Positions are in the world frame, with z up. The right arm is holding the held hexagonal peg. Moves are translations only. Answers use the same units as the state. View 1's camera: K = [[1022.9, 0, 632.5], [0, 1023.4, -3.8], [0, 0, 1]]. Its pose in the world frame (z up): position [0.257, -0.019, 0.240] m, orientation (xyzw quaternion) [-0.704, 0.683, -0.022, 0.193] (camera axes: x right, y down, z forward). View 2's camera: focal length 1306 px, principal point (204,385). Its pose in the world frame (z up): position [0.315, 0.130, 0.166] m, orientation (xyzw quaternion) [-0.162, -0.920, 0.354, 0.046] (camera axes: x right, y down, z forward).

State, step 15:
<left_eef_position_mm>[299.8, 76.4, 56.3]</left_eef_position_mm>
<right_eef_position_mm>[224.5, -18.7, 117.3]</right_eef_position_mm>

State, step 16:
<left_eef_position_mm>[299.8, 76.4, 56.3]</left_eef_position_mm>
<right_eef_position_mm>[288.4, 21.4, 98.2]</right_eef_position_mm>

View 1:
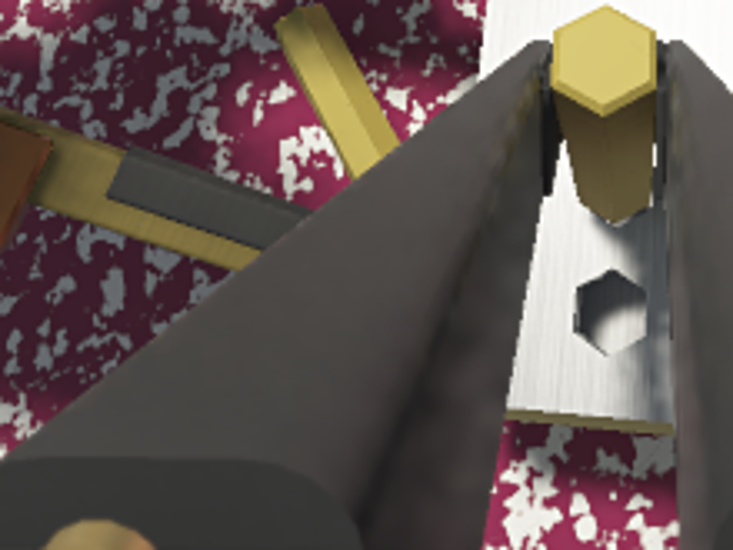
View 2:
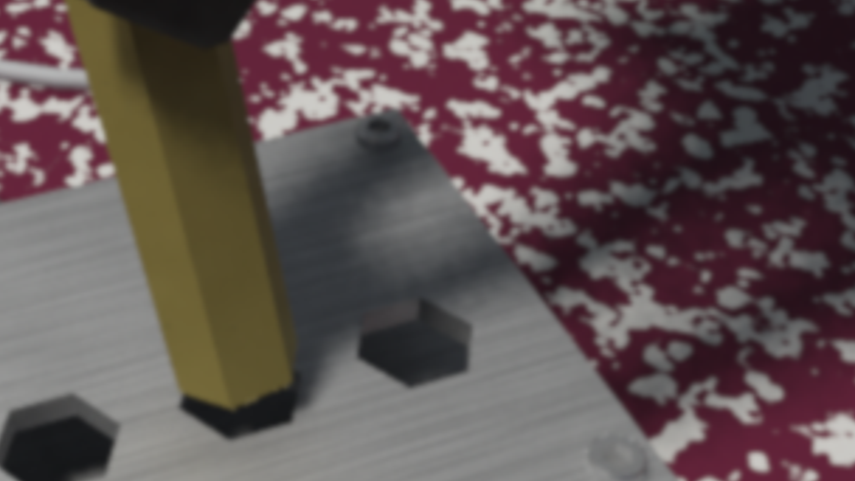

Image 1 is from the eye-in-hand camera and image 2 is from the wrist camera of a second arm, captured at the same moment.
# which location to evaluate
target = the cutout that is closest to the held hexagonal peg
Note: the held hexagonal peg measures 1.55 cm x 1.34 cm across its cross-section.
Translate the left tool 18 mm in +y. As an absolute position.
[299.8, 94.4, 56.3]
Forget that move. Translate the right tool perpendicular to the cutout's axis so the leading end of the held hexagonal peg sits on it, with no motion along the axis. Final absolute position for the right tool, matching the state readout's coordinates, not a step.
[288.4, 21.5, 98.2]
